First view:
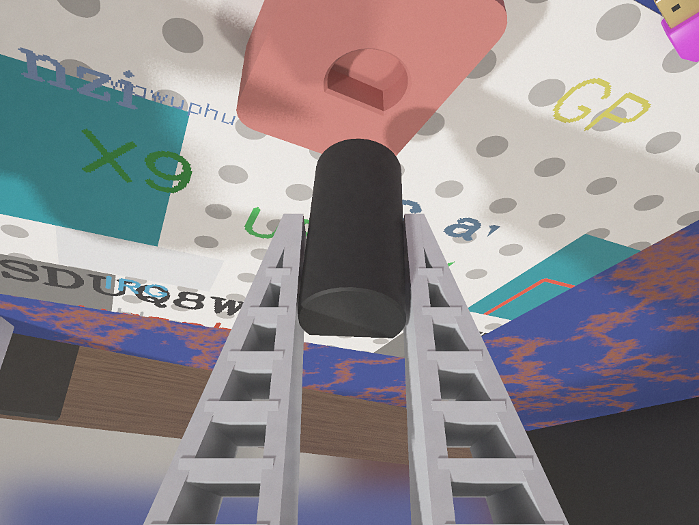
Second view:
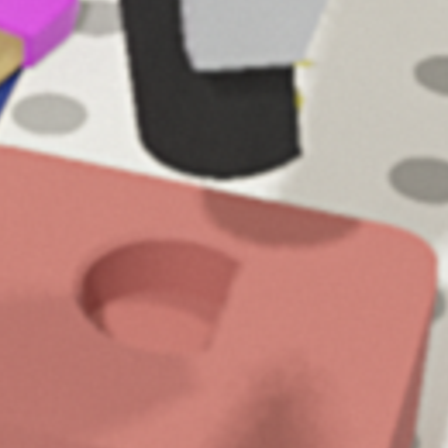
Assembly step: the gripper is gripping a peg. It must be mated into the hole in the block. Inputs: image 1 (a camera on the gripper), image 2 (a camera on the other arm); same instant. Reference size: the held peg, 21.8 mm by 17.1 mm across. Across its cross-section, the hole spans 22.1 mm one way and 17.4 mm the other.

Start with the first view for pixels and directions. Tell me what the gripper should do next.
Swing the peg's rear end 2.2 degrees right and 9.6 degrees away from the camera, pivoting on its tip. Roll it 27.6 degrees clockwise, as seen from its rear end. Move the peg 2.7 mm right and 4.8 mm towards the camera. Then guide it straight in.
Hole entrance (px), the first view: (367, 86)
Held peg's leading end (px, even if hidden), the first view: (358, 172)
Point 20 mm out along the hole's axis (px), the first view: (368, 141)
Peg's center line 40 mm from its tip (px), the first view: (352, 301)
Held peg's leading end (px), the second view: (230, 122)
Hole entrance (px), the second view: (171, 288)
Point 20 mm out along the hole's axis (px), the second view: (180, 154)
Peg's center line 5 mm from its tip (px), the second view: (226, 88)
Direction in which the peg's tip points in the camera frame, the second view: [0.14, 0.79, 0.59]
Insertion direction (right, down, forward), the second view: [-0.02, 0.84, 0.54]
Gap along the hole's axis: 25.9 mm
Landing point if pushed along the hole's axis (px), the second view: (215, 298)
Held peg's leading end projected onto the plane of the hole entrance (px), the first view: (357, 100)
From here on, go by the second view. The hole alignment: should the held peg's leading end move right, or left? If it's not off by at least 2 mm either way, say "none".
Left
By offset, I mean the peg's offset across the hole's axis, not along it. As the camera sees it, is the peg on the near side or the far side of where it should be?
the near side
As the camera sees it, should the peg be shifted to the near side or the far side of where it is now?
the far side
